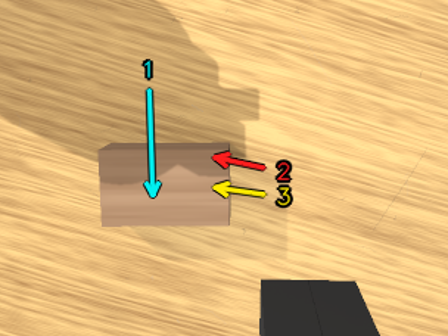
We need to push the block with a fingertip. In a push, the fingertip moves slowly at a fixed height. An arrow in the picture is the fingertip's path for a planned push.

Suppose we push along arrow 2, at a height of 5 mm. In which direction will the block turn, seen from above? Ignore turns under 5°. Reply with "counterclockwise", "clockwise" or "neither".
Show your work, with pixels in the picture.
The push goes from (263, 167) to (215, 157).
In the picture, it goes mostly left.
The center of mass is at (167, 183).
The push's line passes above the center of mass.
Pushing left, above the center of mass, turns it counterclockwise.
Answer: counterclockwise
